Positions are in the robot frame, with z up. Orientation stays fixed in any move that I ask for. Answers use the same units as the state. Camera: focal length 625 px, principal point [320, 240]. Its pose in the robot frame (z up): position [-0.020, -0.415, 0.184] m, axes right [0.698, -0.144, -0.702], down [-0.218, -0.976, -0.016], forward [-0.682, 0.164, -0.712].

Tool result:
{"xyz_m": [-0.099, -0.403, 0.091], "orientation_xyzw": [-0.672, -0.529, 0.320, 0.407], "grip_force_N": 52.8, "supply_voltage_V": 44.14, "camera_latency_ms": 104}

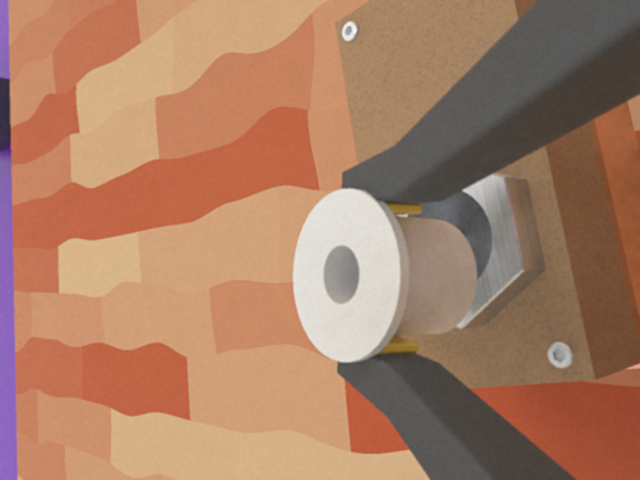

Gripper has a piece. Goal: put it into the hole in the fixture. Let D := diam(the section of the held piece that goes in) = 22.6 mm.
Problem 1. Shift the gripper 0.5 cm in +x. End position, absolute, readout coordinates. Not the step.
[-0.094, -0.403, 0.091]
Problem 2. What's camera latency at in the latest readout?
104 ms
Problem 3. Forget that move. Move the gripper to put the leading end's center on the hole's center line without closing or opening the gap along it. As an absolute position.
[-0.102, -0.395, 0.091]
